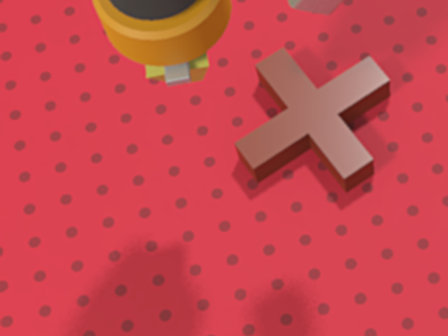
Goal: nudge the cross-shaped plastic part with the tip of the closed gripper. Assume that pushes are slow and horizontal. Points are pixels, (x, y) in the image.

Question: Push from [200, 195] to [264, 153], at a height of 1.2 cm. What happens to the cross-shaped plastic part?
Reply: It slides along with almost no turn.

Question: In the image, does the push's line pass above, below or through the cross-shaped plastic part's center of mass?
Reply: Through it

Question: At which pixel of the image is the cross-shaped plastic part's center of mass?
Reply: [314, 119]

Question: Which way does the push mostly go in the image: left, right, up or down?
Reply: right
